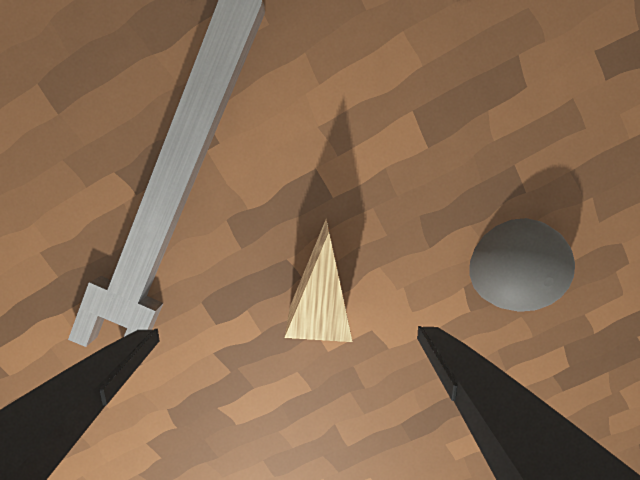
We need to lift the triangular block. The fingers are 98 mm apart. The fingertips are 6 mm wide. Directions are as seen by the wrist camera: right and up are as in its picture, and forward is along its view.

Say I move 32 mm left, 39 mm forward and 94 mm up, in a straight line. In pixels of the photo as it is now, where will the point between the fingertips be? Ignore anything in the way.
[232, 122]

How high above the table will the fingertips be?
7 mm

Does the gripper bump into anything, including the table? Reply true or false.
false

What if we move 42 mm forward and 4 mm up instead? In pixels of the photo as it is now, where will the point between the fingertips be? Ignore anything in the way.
[297, 301]

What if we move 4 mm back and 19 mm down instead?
[288, 388]
